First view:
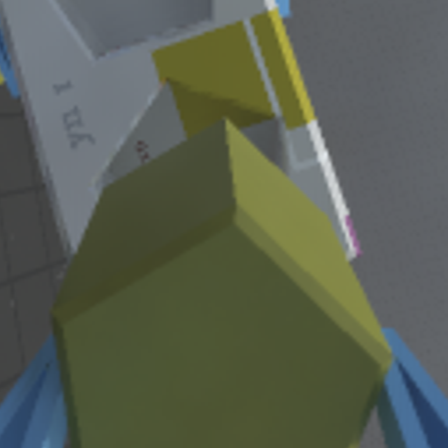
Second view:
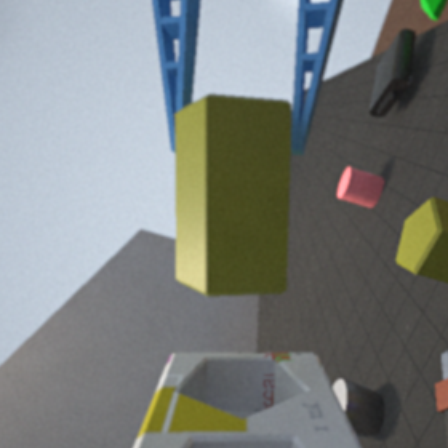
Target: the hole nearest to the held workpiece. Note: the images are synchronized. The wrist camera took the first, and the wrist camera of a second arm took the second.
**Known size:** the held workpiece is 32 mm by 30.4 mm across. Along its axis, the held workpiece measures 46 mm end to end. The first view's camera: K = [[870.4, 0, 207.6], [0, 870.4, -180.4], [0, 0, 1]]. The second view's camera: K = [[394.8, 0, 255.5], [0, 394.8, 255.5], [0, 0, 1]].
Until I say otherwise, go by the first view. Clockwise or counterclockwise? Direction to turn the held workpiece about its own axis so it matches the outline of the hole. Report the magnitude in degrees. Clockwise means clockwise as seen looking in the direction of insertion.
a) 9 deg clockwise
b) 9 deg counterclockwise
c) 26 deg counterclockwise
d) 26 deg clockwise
c

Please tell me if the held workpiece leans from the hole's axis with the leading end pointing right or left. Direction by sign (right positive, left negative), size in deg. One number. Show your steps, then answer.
Leading end at [210, 237]
30 mm back along its center line: [213, 327]
If it were straight, that would be at [209, 316]
The difference has a component of 3.6 px right
At about 9.24 px/mm, that's 3.6 / 9.24 = 0.4 mm
Its rear end leans asin(0.4 / 30) = 1° that way, so its leading end points left
=> -1

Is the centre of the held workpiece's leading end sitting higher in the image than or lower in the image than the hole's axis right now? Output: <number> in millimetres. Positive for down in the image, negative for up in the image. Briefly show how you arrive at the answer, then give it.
Leading end at [210, 237], hole at [197, 185]
Gap along the axis ≈ 26.5 mm
Pushed straight in, it lands at [211, 194]
Its miss has a component of 8.2 px down in the image
Scale that way ≈ 6.17 px/mm
Offset = 8.2 / 6.17 = 1.3 mm
=> +1.3

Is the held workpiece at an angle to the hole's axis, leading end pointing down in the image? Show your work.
Leading end at [210, 237]
30 mm back along its center line: [213, 327]
If it were straight, that would be at [209, 316]
The difference has a component of 10.7 px down in the image
At about 10.08 px/mm, that's 10.7 / 10.08 = 1.1 mm
Its rear end leans asin(1.1 / 30) = 2° that way, so its leading end points up in the image
=> No

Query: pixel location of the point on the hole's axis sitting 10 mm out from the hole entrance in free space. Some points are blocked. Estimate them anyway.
[196, 199]

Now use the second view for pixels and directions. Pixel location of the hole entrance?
[241, 379]

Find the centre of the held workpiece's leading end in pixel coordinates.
[236, 285]

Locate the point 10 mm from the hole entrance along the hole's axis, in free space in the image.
[242, 345]

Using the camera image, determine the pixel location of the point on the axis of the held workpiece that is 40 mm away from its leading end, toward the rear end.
[238, 133]

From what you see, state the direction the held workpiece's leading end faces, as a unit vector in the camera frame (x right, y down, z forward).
[-0.02, 0.99, 0.13]

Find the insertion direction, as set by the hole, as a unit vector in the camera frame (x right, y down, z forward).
[-0.02, 0.99, 0.17]

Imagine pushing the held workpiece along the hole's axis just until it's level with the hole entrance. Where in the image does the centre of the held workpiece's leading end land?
[235, 376]

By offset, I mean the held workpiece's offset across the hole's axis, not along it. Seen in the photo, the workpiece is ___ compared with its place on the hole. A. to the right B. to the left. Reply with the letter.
B

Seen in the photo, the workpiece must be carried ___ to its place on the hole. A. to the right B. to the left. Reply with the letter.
A
